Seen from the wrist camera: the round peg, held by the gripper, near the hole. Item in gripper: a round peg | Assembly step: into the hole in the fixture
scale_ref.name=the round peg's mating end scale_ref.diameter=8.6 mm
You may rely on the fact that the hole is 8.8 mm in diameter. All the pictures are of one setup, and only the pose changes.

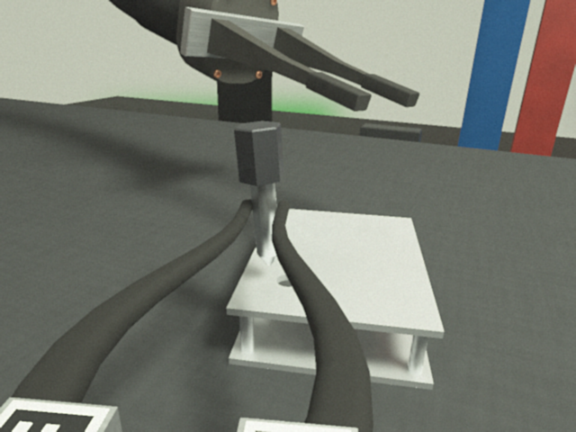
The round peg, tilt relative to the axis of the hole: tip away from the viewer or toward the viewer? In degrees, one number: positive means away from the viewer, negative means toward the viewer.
-1
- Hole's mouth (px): (287, 280)
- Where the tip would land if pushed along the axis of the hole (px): (269, 279)
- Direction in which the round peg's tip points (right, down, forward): [0.06, 0.92, 0.39]

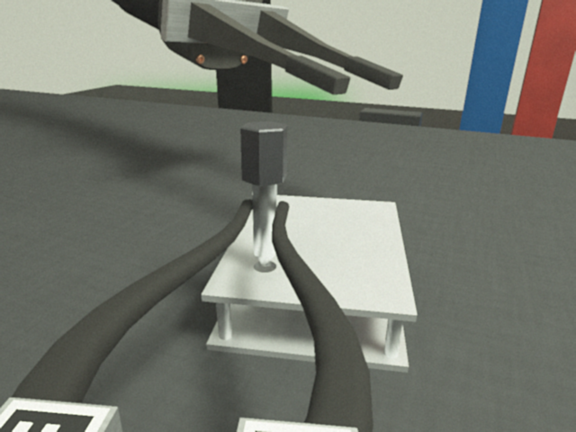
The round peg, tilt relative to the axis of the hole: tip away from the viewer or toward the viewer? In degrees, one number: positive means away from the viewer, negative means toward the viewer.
-2
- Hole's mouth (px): (265, 266)
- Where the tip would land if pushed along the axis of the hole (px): (264, 268)
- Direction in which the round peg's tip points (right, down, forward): [-0.02, 0.92, 0.40]

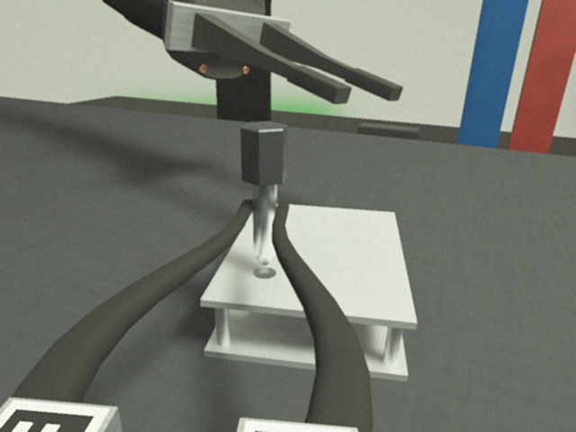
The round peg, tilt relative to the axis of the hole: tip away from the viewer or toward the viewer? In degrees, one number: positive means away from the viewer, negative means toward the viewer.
0
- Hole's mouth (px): (264, 272)
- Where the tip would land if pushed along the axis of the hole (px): (264, 272)
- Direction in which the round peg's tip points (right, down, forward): [-0.02, 0.92, 0.40]

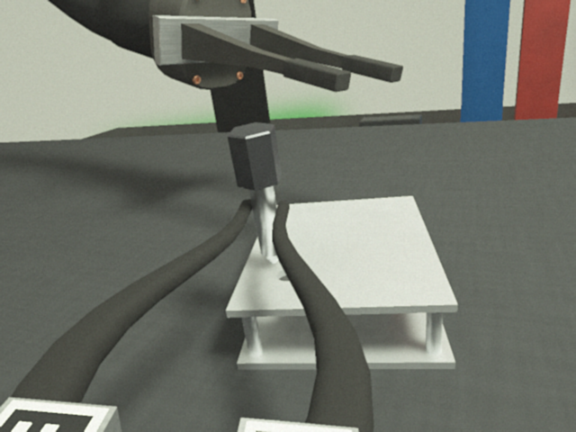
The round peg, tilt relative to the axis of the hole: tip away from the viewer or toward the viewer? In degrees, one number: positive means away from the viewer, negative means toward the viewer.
6
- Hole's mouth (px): (288, 274)
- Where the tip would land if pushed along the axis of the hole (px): (274, 264)
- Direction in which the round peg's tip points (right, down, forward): [0.13, 0.87, 0.47]

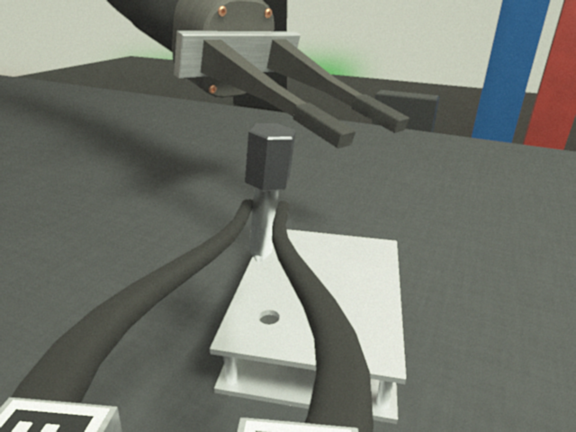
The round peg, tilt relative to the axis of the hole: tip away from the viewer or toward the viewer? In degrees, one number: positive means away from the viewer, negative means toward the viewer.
1
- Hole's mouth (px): (269, 317)
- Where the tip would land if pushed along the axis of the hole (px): (260, 315)
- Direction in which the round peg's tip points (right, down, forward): [-0.12, 0.86, 0.49]

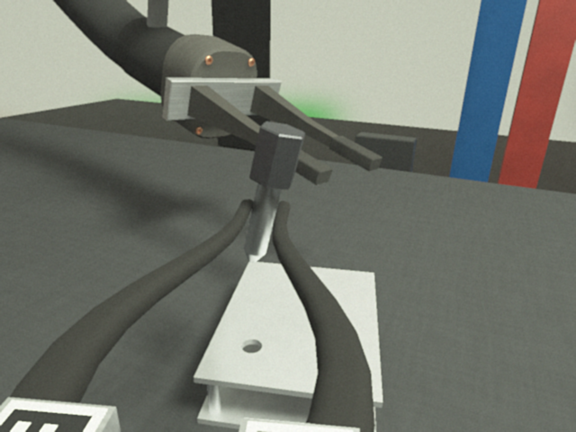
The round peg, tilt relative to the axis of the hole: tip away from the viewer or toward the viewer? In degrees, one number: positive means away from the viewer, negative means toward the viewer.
4
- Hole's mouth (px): (251, 346)
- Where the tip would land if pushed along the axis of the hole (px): (253, 351)
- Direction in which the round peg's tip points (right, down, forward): [-0.23, 0.88, 0.42]

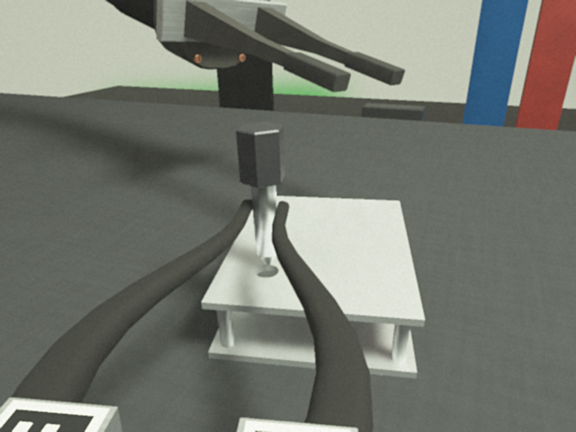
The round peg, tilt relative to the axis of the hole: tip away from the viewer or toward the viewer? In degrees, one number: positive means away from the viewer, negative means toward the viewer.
0
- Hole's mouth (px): (266, 271)
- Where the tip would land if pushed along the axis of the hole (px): (267, 265)
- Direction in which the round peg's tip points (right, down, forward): [0.03, 0.90, 0.43]

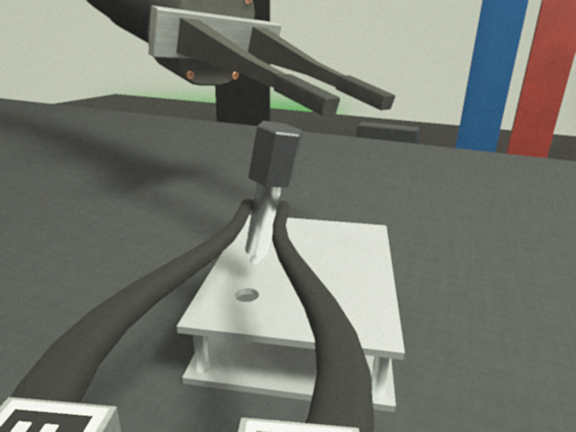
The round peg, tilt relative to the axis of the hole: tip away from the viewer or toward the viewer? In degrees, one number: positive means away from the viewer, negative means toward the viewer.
1
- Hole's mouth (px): (247, 294)
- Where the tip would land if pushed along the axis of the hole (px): (254, 280)
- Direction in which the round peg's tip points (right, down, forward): [-0.20, 0.89, 0.40]
